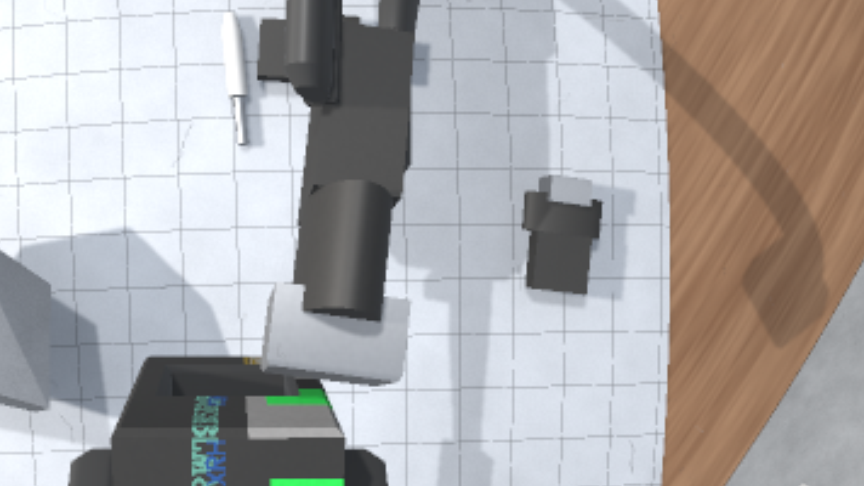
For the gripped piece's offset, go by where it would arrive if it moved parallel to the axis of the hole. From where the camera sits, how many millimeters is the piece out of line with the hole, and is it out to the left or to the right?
12.5 mm, to the right
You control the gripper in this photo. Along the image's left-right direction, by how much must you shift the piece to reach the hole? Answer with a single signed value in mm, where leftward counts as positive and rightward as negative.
+12.5 mm
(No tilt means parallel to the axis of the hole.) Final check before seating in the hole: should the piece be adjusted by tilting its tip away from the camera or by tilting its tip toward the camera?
It should be adjusted by tilting its tip 16° away from the camera.
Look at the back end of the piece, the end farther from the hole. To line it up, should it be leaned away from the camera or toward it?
Toward it
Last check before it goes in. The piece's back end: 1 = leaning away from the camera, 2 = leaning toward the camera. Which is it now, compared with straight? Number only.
1
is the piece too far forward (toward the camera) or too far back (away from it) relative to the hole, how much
too far forward, 10.8 mm
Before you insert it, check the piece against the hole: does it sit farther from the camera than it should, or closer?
Closer
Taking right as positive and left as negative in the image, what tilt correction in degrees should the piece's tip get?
6°
